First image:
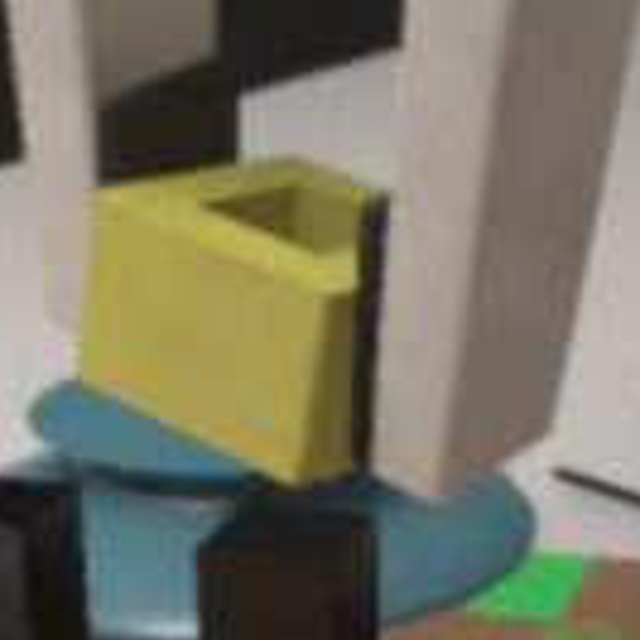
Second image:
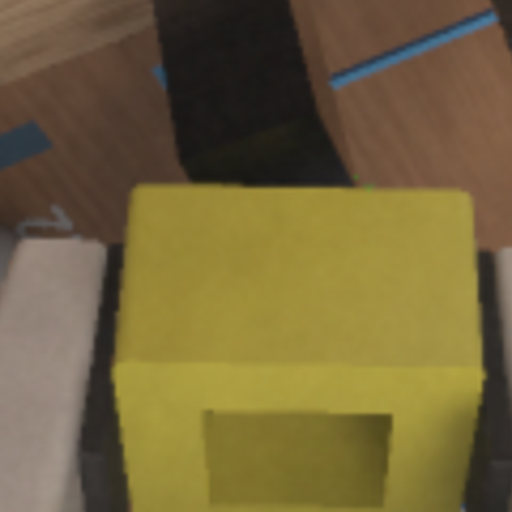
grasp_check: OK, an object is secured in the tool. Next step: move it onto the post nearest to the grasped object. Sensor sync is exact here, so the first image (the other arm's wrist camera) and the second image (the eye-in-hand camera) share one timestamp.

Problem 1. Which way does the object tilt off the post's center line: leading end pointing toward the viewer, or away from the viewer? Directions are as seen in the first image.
away
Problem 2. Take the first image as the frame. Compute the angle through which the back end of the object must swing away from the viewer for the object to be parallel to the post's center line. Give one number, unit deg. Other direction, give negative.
4
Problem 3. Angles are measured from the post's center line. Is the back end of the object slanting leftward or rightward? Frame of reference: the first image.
It slants rightward.
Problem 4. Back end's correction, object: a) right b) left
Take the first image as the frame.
b
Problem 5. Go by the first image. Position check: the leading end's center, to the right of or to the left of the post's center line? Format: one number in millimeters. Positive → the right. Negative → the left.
0
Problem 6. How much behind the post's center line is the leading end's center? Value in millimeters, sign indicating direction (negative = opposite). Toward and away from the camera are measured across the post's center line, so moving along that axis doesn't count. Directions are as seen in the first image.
0
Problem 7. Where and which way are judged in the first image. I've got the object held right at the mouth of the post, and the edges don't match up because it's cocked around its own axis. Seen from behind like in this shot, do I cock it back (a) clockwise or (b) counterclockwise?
b
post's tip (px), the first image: [287, 531]
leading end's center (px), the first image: [281, 400]
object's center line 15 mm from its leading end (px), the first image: [301, 271]
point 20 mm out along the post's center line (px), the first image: [281, 360]
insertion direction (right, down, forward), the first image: [0.04, 0.93, 0.37]
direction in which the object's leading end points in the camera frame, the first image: [-0.14, 0.89, 0.44]
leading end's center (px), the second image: [299, 289]
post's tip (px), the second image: [273, 183]
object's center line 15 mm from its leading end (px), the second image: [297, 409]
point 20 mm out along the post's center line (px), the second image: [304, 322]
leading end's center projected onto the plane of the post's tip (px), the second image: [276, 184]
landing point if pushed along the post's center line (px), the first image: [285, 531]
